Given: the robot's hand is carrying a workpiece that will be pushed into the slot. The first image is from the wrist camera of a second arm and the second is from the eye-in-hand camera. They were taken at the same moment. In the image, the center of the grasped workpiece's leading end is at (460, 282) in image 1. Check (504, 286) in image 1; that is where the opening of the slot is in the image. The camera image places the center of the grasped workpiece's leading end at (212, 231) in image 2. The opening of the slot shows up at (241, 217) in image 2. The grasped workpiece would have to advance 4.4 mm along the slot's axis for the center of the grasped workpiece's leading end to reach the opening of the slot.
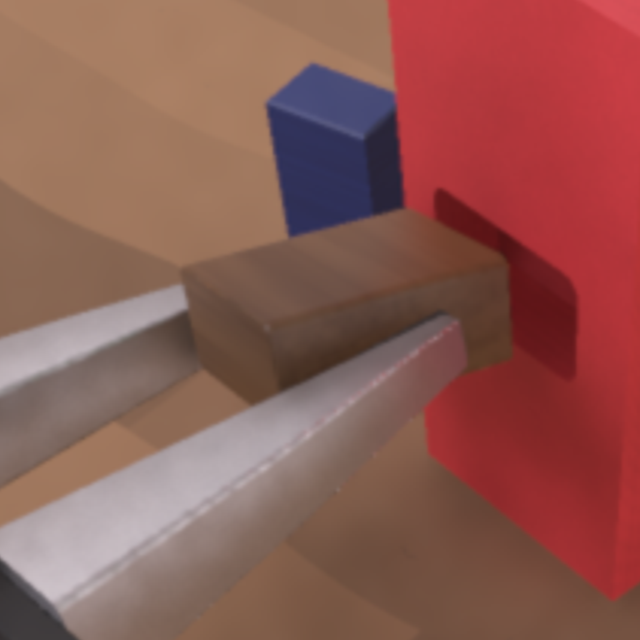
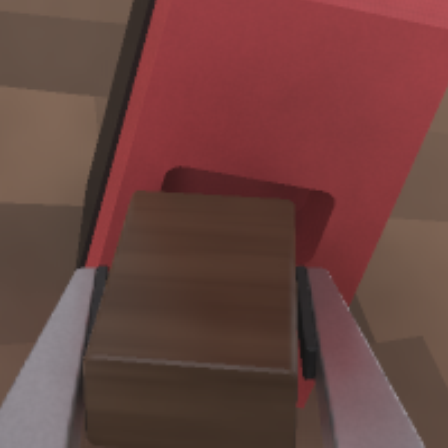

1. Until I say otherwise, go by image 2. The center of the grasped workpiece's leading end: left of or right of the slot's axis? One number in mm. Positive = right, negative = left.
-5.8
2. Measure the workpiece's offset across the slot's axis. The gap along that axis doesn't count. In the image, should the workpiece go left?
No
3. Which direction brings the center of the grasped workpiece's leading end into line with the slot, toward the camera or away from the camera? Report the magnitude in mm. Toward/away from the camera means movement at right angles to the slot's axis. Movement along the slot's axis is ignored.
1.4 mm away
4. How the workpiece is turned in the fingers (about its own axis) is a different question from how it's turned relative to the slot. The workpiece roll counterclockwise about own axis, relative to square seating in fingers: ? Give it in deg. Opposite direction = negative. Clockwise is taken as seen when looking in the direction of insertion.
-0.2
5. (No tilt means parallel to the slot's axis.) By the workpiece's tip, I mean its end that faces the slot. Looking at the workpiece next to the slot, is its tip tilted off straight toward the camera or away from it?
Its tip is tilted off away from the camera.
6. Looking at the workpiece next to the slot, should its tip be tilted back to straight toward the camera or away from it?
Its tip should be tilted back toward the camera.
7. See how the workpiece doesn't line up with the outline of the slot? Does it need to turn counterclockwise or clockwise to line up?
clockwise
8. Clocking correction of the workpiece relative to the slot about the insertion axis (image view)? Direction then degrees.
CW 14.3 deg
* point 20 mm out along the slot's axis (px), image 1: (410, 342)
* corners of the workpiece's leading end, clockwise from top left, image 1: (406, 204), (508, 256), (514, 362), (417, 305)
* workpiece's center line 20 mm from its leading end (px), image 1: (351, 313)
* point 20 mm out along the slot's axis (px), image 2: (250, 303)
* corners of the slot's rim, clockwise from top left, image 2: (168, 163), (339, 194), (309, 266), (145, 239)
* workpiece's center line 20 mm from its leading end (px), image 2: (202, 306)
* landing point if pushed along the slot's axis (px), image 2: (211, 213)
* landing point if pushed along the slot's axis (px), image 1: (480, 270)
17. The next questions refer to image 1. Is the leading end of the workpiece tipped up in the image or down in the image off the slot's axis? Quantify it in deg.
11.4° down
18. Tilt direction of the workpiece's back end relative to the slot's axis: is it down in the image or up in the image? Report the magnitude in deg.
11.4° up
